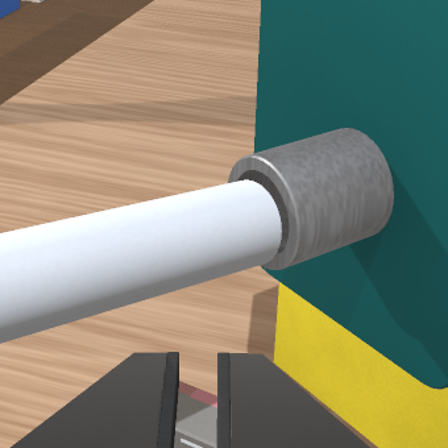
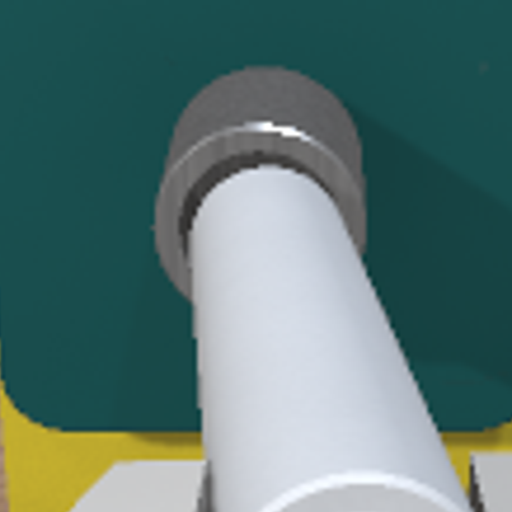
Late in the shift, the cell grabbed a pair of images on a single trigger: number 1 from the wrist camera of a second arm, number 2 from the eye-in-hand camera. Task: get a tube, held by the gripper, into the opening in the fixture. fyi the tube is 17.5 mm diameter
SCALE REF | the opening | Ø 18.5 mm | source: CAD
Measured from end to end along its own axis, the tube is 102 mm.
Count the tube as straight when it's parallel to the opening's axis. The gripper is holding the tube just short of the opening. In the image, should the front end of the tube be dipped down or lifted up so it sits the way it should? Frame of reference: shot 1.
up
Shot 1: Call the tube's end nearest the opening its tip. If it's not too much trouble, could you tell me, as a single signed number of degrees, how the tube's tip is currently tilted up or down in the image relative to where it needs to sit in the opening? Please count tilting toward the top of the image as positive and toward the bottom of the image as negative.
-3°
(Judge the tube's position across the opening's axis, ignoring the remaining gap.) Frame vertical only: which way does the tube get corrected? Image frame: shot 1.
Toward the top
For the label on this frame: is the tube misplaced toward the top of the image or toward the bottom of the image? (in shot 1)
Bottom
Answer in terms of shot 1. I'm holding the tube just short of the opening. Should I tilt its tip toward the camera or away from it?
Toward the camera.
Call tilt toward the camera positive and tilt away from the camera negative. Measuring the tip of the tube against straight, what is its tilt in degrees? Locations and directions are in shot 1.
-8°
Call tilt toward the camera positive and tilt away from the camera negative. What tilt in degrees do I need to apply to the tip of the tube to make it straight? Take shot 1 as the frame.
+8°
